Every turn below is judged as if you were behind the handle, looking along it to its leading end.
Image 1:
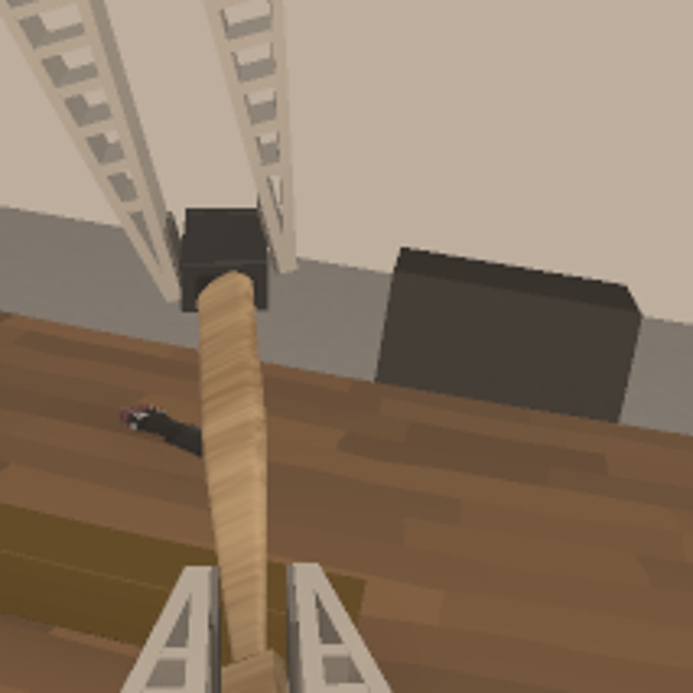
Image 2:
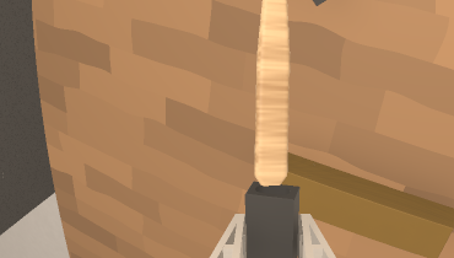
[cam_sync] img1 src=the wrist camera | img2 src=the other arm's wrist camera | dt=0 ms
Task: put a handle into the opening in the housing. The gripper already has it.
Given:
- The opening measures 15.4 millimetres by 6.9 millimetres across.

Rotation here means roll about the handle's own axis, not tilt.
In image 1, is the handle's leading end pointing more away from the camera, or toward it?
away
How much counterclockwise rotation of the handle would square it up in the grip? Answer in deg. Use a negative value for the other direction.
-30
